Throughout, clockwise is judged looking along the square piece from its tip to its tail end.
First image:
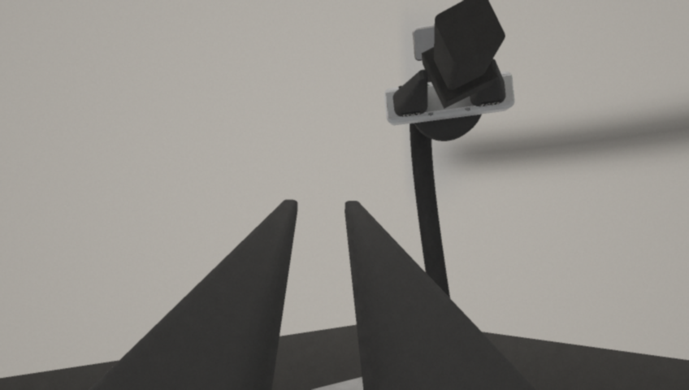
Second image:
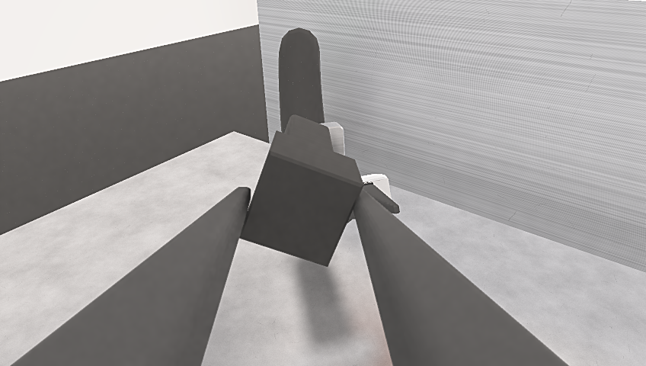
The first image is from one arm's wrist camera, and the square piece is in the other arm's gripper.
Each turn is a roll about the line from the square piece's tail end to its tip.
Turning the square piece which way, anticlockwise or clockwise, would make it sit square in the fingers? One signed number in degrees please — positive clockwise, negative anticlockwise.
+19

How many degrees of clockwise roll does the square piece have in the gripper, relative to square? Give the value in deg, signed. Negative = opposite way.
-19
